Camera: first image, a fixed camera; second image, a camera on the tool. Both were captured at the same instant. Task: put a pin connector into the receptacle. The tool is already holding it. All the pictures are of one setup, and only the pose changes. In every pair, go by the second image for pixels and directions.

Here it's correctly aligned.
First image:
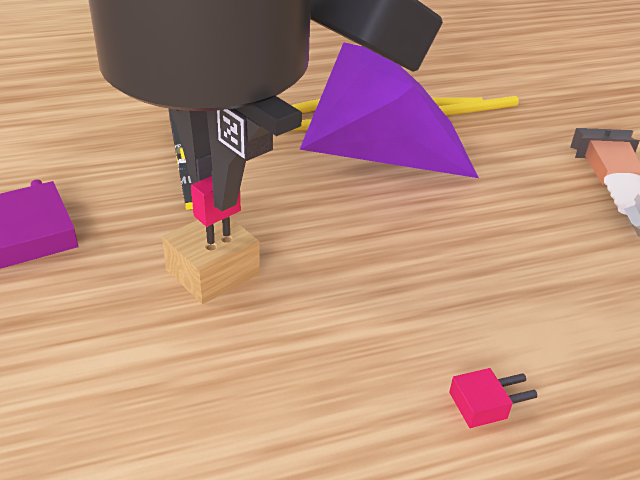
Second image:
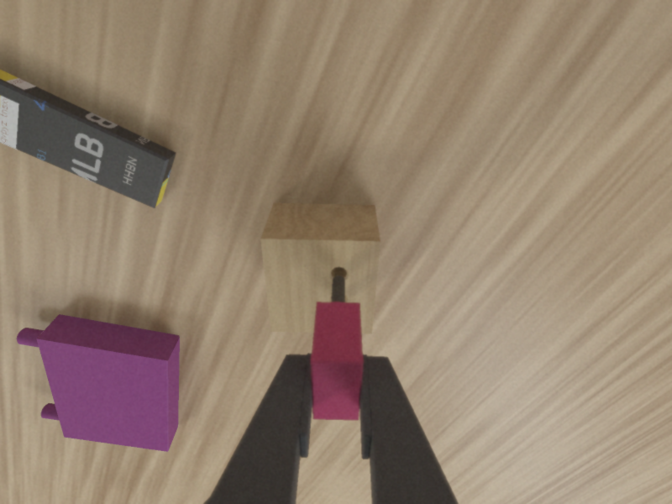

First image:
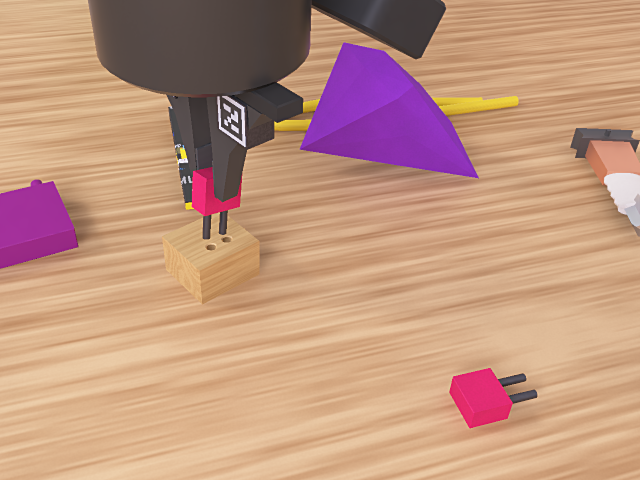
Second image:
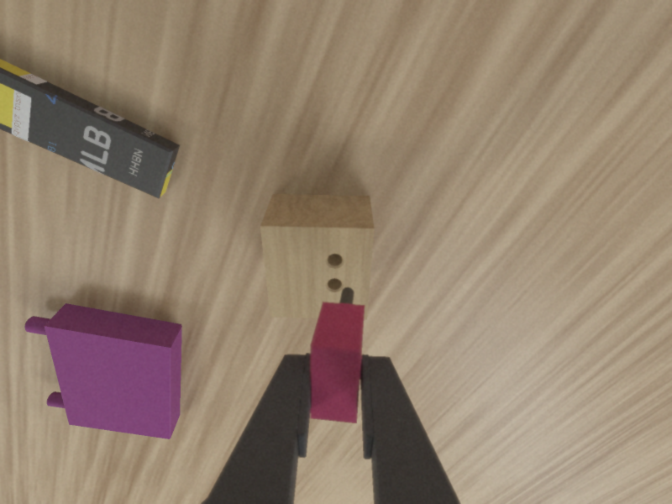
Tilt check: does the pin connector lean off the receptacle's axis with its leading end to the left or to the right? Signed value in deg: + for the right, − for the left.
+5
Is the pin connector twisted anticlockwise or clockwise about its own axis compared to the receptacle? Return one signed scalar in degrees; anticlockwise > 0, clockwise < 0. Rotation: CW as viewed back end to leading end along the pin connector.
0
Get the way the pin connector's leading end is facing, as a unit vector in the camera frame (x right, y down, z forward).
[0.11, -0.37, 0.92]

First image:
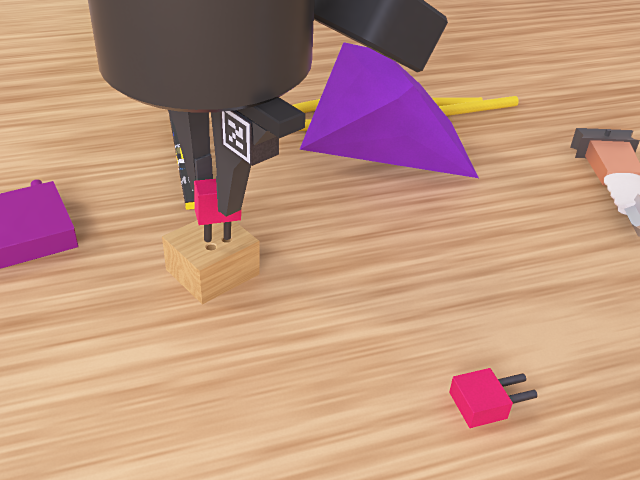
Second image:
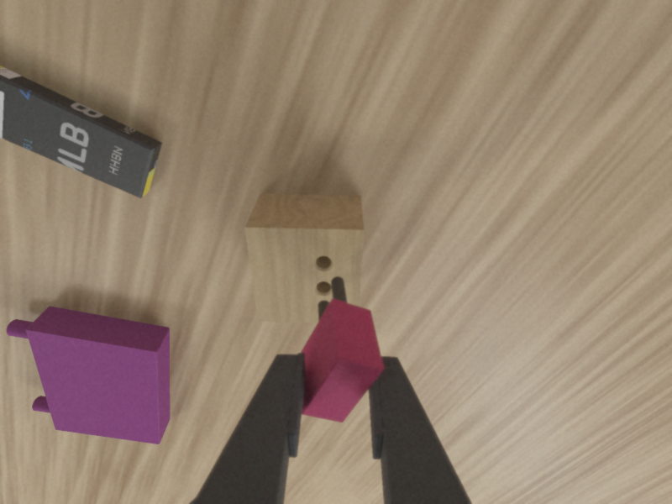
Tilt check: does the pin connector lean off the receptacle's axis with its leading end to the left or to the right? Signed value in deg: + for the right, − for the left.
-6
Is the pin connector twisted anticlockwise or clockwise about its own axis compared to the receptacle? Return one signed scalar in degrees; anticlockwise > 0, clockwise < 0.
-24
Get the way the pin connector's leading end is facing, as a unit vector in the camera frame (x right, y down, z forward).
[-0.08, -0.54, 0.84]
